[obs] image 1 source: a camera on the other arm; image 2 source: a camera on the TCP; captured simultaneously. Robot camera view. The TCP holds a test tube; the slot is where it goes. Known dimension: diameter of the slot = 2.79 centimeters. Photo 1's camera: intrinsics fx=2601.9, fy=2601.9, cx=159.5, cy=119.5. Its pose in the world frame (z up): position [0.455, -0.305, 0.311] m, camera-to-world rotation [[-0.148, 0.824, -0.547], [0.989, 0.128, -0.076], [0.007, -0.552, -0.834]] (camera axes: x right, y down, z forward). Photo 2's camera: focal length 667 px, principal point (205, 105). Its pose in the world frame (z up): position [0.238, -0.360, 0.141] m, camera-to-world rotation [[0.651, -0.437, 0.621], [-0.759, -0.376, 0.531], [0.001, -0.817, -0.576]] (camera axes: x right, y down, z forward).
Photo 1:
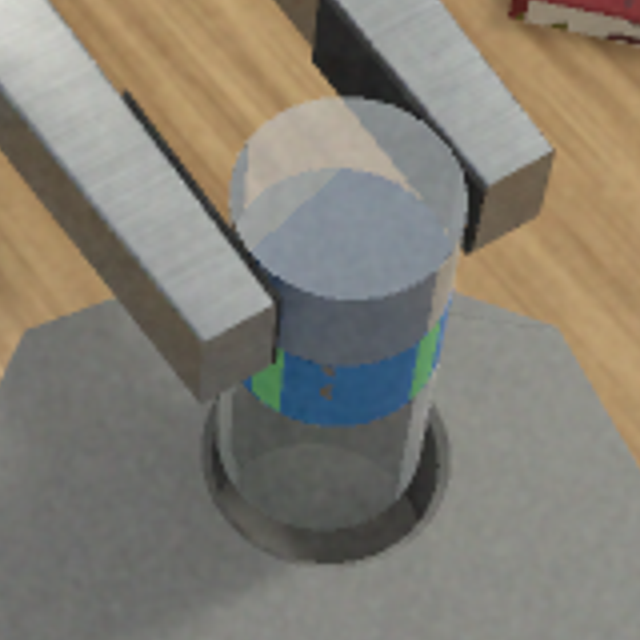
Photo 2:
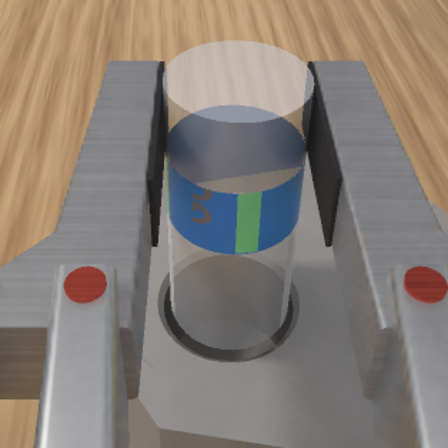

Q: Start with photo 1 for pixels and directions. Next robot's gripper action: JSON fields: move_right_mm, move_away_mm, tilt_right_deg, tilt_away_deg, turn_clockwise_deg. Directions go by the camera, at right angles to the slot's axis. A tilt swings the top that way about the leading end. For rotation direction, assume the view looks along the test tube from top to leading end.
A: {"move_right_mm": 1.1, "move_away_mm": -1.1, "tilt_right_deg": 0, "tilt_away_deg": 0, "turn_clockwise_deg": 0}
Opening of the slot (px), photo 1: (325, 453)
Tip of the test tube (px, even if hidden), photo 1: (318, 439)
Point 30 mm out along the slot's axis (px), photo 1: (341, 334)
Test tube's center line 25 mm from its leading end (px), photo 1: (330, 341)
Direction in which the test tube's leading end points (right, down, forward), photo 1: [0.00, 0.55, 0.84]
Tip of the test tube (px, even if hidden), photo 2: (229, 301)
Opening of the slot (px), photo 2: (228, 299)
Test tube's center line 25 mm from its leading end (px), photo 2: (232, 216)
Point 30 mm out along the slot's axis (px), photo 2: (231, 196)
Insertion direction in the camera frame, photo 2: [0.00, 0.82, 0.58]
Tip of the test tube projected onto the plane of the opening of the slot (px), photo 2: (229, 305)
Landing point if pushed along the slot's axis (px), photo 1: (318, 444)
